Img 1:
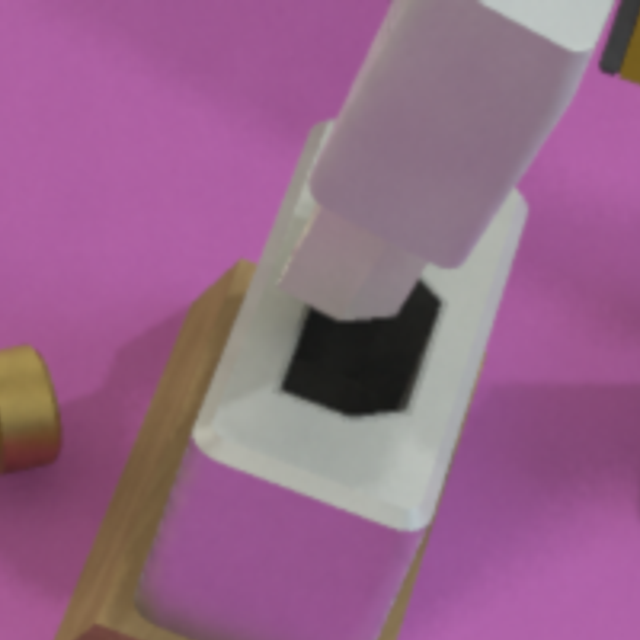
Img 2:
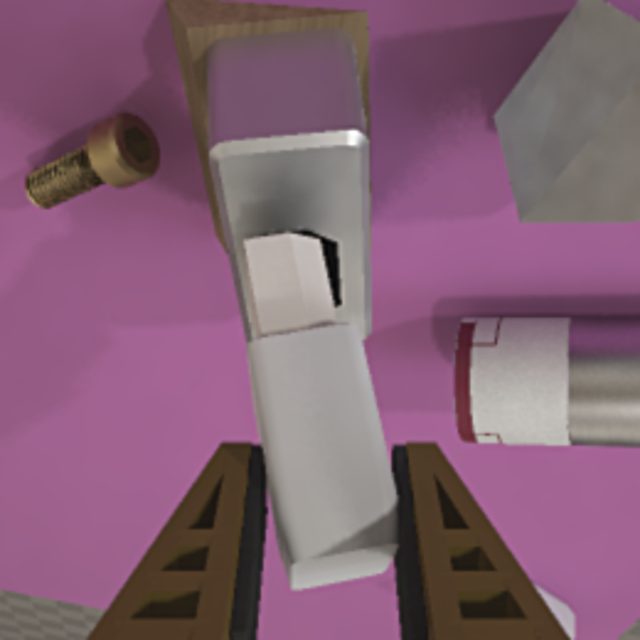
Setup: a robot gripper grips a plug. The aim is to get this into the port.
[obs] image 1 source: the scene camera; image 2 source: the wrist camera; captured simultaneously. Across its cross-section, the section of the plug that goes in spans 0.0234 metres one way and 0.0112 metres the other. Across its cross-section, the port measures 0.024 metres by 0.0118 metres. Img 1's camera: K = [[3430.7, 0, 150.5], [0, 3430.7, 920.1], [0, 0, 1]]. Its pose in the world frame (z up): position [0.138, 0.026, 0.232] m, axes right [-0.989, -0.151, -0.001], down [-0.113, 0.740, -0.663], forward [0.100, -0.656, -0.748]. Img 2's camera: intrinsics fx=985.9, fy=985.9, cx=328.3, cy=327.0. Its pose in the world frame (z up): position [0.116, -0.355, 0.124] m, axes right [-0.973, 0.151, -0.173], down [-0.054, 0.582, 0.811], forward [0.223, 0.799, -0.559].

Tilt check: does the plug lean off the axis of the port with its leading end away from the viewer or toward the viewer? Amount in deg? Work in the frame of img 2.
Toward, 12.8 degrees
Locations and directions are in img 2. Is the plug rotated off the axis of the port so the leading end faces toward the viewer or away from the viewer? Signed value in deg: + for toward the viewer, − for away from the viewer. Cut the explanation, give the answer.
12.8
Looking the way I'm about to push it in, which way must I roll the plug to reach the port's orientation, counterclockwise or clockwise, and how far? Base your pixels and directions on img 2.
Counterclockwise, 3.0°.
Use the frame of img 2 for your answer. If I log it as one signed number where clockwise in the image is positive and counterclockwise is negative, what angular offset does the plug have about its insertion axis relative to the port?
3.0°
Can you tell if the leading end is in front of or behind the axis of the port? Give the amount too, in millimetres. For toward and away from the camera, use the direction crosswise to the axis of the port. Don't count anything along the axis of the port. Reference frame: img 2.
In front, 8.9 mm
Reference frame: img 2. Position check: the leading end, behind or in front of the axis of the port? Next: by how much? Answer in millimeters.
In front, 8.9 mm
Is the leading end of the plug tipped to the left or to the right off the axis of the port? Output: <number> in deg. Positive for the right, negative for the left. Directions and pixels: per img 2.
-6.3
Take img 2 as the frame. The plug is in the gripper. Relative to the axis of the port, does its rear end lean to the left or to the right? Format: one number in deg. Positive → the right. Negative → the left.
6.3
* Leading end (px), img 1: [370, 226]
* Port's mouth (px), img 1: [366, 333]
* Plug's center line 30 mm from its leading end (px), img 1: [485, 35]
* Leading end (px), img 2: [282, 268]
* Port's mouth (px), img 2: [304, 277]
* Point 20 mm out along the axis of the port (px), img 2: [313, 379]
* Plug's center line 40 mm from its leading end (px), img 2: [332, 520]
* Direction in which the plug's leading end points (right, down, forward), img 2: [-0.19, -0.91, 0.37]
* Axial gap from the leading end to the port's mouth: 4.9 mm
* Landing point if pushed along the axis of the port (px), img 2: [280, 244]
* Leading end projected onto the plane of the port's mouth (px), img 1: [355, 264]
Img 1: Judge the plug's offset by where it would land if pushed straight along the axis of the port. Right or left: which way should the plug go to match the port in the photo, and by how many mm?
Right, 3.4 mm
